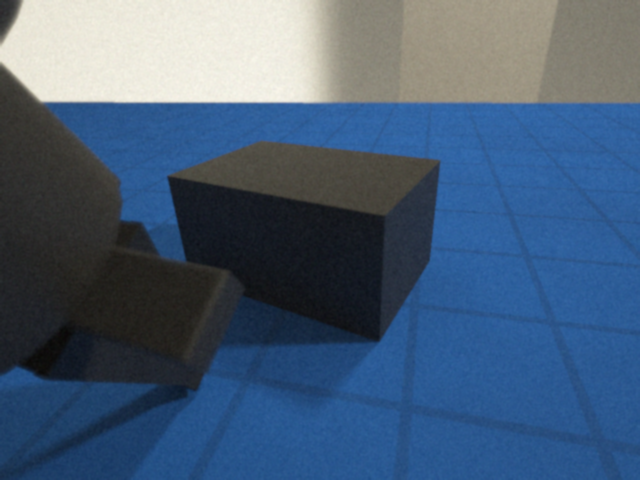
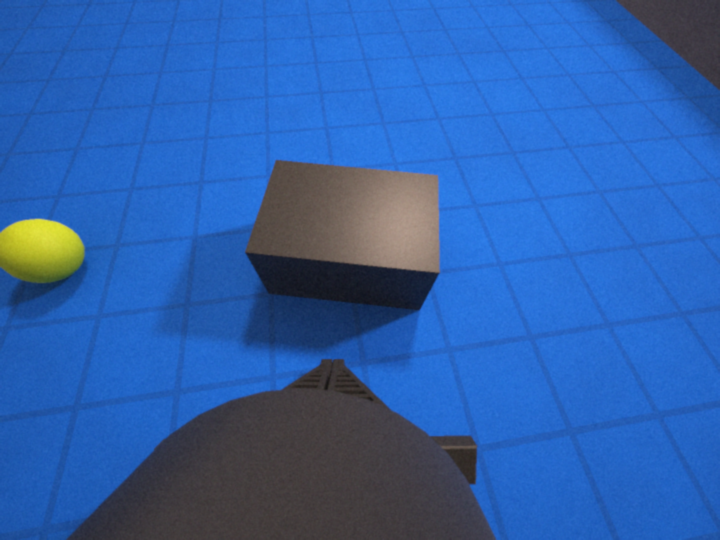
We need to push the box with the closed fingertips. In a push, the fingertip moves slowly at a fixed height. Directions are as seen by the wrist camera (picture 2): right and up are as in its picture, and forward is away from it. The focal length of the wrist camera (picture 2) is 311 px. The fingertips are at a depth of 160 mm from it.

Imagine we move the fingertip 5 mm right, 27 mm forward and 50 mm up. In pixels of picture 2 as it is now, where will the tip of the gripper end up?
(345, 273)

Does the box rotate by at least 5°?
No

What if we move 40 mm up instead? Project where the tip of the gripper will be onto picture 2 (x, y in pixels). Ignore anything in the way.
(332, 293)

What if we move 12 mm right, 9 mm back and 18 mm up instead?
(355, 341)
